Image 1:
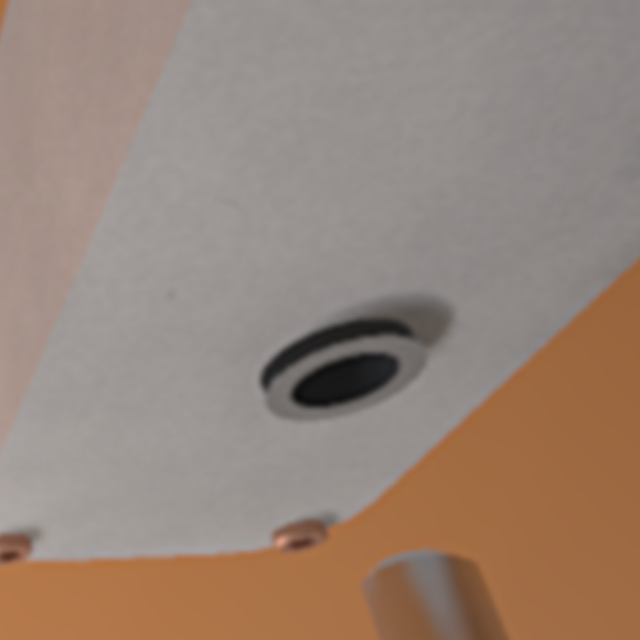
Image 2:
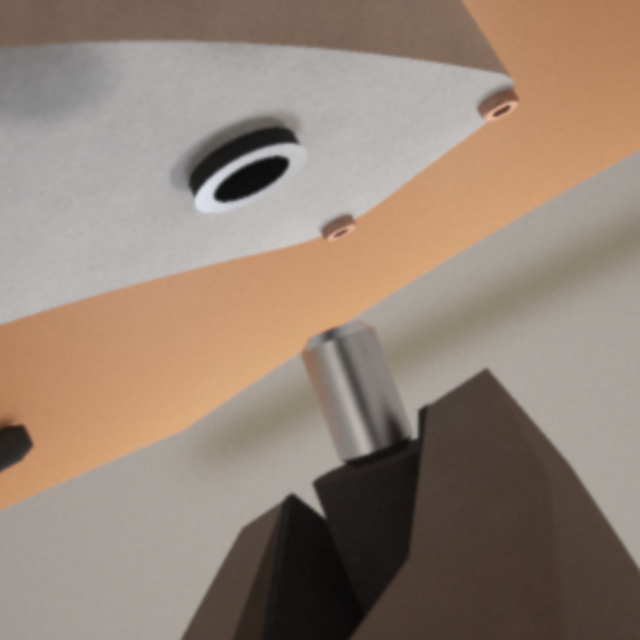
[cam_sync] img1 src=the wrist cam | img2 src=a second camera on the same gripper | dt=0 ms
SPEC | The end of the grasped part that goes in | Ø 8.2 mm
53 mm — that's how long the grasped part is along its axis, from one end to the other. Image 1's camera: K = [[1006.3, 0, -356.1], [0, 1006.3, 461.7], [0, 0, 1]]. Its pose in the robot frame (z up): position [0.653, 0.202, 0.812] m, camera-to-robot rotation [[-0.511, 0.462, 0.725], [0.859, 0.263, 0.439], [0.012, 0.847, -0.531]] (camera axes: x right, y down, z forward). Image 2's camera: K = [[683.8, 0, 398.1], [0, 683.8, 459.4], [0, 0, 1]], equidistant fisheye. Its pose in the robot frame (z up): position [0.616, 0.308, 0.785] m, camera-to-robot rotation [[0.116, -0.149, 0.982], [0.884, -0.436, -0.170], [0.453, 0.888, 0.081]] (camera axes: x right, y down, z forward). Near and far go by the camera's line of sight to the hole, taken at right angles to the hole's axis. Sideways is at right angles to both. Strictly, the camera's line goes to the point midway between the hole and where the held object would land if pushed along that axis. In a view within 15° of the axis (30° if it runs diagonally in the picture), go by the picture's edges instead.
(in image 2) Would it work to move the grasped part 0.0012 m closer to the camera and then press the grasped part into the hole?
Not yet. Tilt the grasped part's tail end 7.0 degrees right and 2.4 degrees closer to the camera, pivoting on its tip. Then make that move, and push it straight in.
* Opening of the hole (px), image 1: (343, 381)
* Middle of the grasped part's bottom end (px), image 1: (414, 567)
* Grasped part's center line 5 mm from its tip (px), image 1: (434, 621)
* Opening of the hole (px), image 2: (251, 179)
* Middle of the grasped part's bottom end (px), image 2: (333, 330)
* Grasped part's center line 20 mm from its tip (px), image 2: (400, 510)
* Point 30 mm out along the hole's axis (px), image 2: (380, 432)
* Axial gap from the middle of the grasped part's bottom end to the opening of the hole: 0.0184 m
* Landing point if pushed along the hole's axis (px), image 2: (257, 180)
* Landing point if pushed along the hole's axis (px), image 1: (331, 388)
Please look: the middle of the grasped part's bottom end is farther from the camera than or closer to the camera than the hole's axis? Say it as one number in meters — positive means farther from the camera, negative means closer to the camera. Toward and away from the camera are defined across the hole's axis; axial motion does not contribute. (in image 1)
0.0007
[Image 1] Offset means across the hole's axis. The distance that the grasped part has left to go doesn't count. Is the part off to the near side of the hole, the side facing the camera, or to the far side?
far
